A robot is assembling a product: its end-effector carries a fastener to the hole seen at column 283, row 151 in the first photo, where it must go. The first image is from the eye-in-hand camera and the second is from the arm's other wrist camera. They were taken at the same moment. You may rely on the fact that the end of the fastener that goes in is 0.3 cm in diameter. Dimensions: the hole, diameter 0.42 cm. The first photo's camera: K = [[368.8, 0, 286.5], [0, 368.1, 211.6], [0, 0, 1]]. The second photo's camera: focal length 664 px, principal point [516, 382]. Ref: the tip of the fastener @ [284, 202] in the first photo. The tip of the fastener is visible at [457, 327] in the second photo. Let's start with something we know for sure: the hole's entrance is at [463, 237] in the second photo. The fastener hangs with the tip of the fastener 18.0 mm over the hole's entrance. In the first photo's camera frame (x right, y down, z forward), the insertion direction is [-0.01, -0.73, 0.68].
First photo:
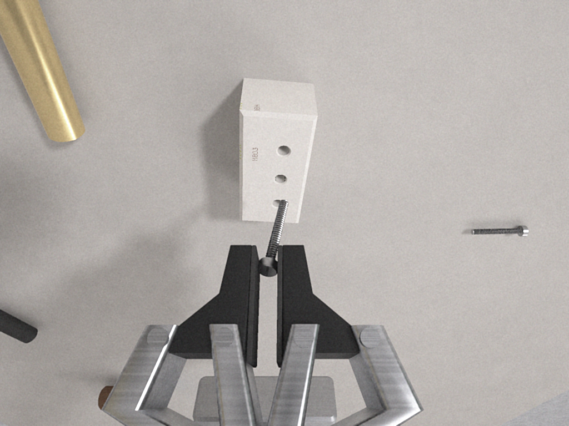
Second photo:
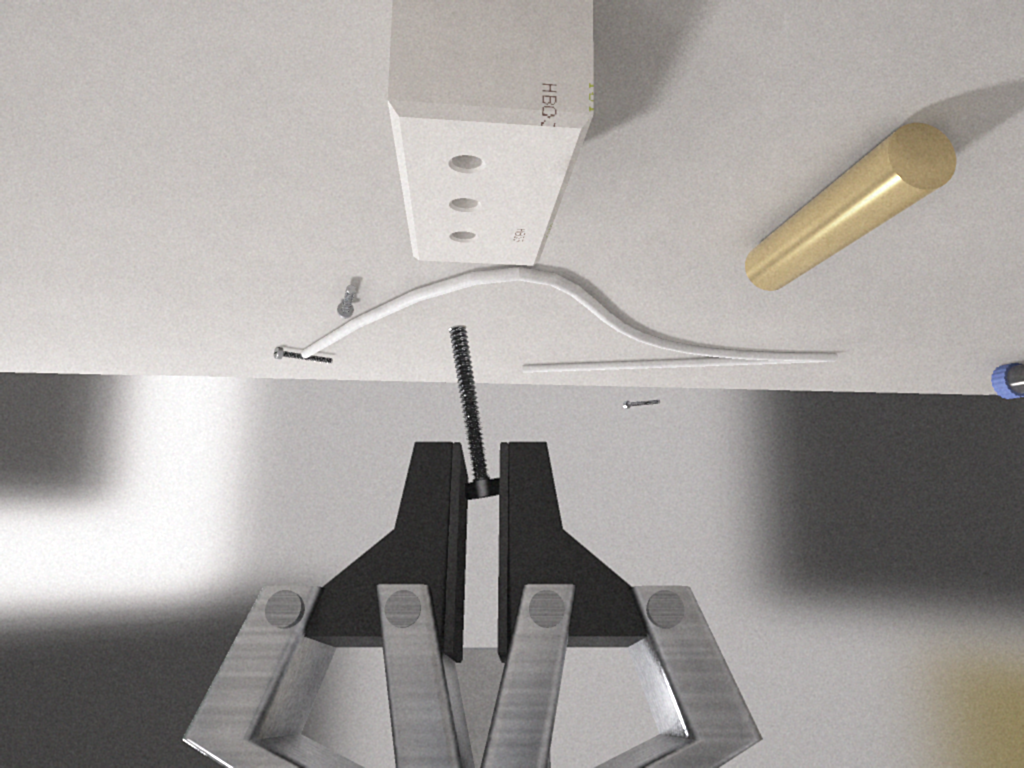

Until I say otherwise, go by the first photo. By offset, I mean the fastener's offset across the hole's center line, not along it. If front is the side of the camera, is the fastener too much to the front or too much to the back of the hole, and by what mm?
Too much to the back, 6.5 mm.
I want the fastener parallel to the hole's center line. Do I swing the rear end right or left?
right
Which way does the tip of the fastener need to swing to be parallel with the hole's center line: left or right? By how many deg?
left, 10°
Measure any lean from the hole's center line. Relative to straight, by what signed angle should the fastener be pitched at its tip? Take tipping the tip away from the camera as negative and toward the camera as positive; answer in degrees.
+2°
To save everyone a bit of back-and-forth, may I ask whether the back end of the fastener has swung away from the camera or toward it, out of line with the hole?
Toward
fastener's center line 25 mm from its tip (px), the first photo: [268, 263]
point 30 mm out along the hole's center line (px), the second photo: [459, 405]
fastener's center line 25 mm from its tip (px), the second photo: [481, 480]
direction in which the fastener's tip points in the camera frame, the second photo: [-0.16, -0.98, 0.13]
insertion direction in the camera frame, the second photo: [0.01, -0.99, 0.17]
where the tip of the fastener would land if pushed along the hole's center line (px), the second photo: [460, 222]
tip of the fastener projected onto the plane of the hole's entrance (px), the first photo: [283, 166]
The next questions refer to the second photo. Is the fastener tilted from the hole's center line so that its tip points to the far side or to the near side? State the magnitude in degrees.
near side, 1°
